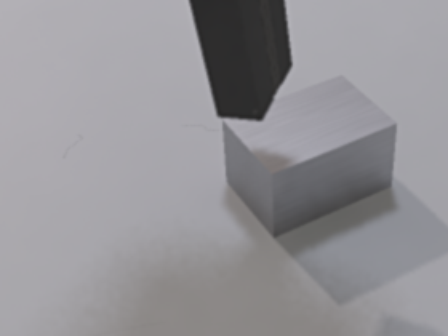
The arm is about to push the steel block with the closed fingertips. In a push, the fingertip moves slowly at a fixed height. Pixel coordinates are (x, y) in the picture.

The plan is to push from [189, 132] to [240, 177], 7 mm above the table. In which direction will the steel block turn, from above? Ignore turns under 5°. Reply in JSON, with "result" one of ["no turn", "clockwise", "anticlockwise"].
{"result": "anticlockwise"}
